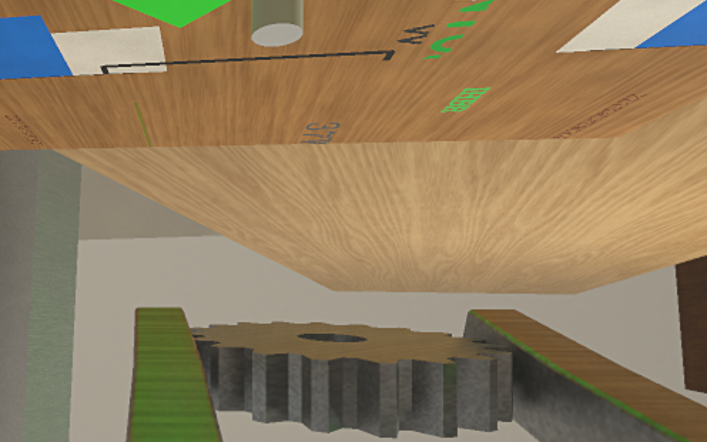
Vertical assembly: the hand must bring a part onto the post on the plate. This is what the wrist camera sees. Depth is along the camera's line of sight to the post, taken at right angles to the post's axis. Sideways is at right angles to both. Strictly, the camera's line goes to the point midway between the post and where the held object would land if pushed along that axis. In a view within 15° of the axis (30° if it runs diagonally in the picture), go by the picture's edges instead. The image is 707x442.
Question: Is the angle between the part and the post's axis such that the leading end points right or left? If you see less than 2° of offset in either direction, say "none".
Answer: none

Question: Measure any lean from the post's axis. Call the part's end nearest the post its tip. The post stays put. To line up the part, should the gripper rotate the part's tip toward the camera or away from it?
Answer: Rotate the tip 7° away from the camera.

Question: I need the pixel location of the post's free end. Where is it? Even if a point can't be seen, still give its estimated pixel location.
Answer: (276, 35)

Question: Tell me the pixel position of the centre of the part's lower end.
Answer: (331, 337)

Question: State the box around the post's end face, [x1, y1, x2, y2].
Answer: [251, 23, 303, 46]

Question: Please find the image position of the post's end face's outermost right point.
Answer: (303, 32)

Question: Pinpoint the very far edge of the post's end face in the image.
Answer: (277, 46)

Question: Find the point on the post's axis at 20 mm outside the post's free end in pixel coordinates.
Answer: (276, 126)

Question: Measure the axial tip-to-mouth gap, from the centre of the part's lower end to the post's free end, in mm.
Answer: 62.7 mm

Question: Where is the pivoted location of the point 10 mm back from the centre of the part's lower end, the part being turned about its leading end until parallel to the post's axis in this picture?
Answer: (331, 389)

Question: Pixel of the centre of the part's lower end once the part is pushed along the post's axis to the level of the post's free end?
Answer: (329, 35)

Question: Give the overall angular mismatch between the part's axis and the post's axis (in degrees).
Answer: 7°
